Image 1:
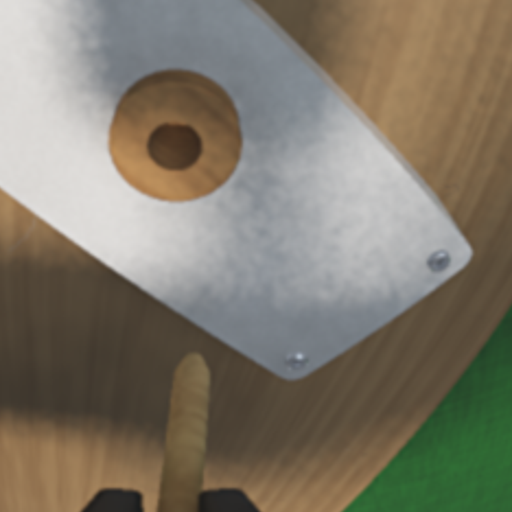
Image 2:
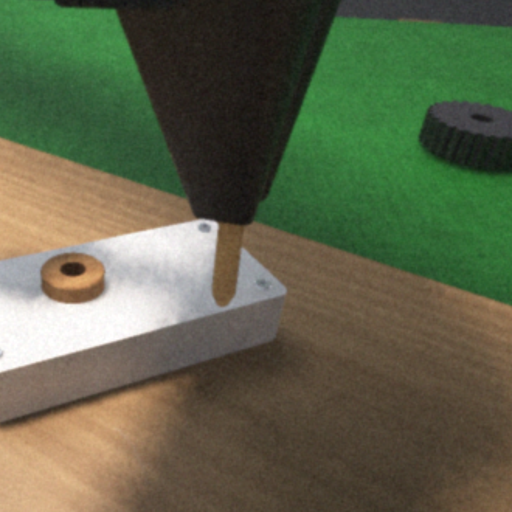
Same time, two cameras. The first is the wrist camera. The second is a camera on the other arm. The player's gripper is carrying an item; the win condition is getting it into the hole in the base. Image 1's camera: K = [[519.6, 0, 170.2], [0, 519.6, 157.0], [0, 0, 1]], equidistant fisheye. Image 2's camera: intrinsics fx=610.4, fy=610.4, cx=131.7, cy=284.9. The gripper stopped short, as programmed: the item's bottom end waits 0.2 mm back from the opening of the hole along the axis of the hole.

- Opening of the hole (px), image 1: [174, 147]
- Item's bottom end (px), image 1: [193, 358]
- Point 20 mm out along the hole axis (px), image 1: [165, 248]
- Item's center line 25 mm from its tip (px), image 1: [180, 491]
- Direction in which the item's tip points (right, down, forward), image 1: [0.10, -0.45, 0.89]
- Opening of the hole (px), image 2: [72, 269]
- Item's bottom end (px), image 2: [222, 303]
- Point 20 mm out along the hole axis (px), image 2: [71, 200]
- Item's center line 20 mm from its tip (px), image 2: [230, 234]
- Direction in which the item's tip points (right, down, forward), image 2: [0.00, 0.78, 0.62]
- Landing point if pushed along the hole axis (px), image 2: [222, 303]
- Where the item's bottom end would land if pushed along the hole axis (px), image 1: [193, 357]
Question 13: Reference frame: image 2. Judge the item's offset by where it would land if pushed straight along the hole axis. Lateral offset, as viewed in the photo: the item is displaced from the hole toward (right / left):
Right
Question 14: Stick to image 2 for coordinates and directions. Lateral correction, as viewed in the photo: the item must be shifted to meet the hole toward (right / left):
Left
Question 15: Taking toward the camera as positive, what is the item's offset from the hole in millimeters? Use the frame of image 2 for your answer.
10.5 mm
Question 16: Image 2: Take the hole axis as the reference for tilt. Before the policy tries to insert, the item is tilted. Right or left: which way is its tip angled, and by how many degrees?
Right, 2 degrees
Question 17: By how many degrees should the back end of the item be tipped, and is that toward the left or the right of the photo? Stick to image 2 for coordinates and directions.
2°, toward the right.
